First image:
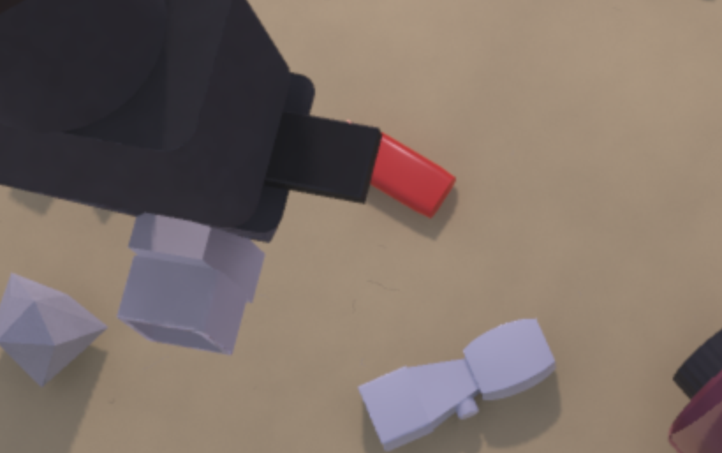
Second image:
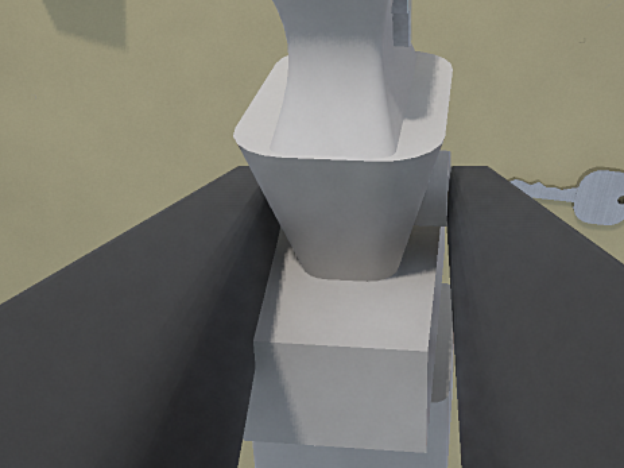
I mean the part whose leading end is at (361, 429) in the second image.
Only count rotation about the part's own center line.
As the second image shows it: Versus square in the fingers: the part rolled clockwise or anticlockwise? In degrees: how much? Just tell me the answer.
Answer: 5° clockwise
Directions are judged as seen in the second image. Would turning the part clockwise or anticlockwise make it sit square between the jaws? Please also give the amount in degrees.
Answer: 5° anticlockwise
